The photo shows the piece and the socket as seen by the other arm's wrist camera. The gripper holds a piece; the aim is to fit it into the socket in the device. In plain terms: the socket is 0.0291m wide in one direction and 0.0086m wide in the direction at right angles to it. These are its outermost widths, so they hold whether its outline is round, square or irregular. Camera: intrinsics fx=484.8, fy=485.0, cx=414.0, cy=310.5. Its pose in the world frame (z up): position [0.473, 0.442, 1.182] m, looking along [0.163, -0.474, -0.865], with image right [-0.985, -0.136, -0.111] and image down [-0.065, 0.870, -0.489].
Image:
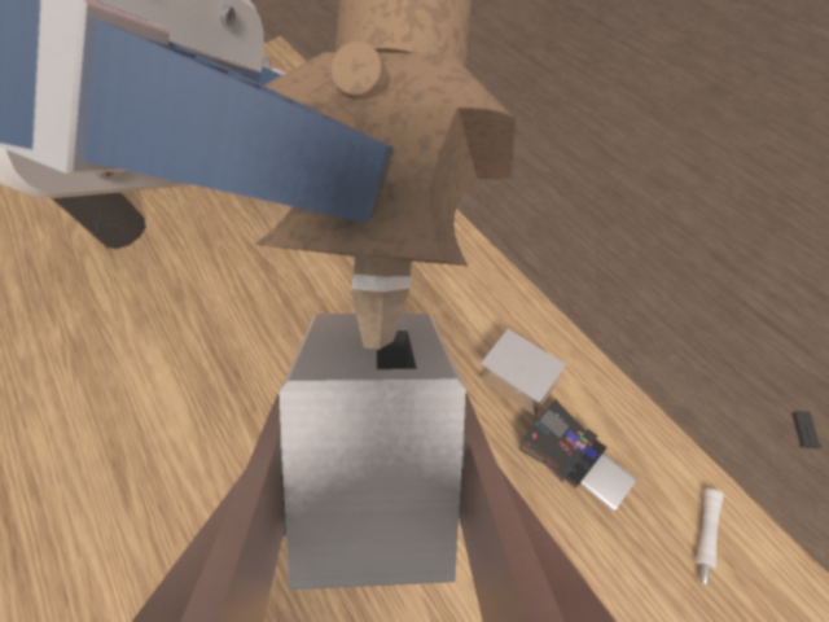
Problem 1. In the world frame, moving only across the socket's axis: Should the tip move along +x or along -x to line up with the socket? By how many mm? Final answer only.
-x, 2 mm
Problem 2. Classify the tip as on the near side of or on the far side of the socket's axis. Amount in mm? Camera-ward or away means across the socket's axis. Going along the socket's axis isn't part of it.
near side, 5 mm
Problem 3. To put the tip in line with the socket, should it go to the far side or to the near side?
far side
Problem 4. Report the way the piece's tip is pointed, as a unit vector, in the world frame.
[0.03, 0.83, -0.55]
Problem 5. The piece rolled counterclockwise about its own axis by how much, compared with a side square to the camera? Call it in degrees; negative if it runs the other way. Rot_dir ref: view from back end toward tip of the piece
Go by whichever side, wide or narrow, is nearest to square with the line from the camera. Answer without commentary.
-14
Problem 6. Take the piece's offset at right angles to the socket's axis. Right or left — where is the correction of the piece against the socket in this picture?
Right
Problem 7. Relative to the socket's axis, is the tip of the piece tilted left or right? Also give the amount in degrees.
left, 4 degrees
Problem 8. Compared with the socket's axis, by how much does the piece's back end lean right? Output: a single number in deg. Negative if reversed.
4
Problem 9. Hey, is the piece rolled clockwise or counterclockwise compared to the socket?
clockwise
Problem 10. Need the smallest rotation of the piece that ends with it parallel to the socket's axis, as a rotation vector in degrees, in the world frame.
[-10, 1, 1]
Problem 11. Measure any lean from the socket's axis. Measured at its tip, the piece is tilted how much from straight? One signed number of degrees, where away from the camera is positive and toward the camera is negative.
-9°
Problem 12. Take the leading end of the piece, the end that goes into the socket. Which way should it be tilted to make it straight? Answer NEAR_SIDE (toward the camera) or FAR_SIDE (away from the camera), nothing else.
FAR_SIDE
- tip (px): [379, 343]
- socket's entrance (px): [394, 347]
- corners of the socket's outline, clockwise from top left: [375, 330], [407, 330], [417, 369], [376, 369]
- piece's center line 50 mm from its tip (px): [397, 119]
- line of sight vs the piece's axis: 81 degrees
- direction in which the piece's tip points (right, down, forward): [-0.08, 0.99, 0.09]
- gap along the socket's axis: 2 mm
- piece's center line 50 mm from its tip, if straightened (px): [380, 110]
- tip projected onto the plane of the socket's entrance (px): [379, 354]
